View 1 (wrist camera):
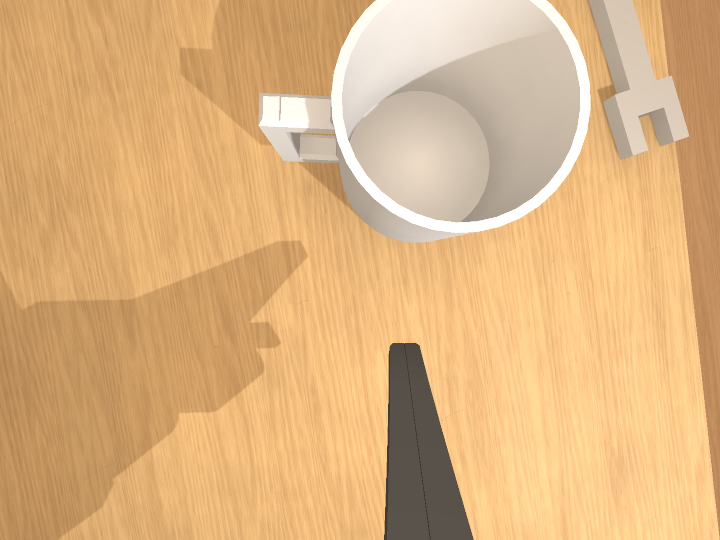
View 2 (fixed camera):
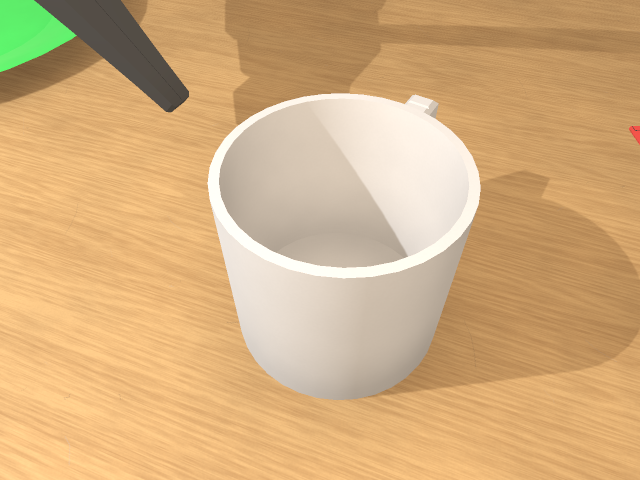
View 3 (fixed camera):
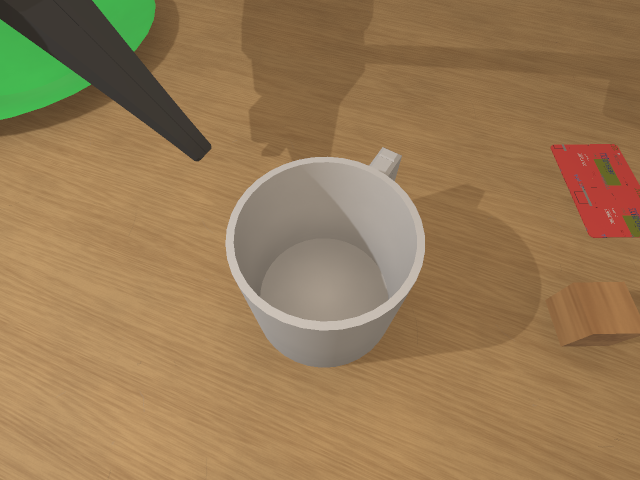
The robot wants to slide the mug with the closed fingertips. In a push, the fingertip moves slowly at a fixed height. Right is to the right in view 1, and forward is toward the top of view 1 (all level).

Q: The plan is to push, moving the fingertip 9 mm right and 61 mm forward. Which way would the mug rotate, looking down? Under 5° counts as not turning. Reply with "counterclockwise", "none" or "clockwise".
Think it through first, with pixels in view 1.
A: The push goes from (403, 346) to (427, 183).
In view 1, it goes mostly up.
The center of mass is at (417, 146). Projected to the push's height, it's at (434, 117).
The push's line passes through the center of mass.
Pushing up, through the center of mass, slides it with almost no turn.
Answer: none
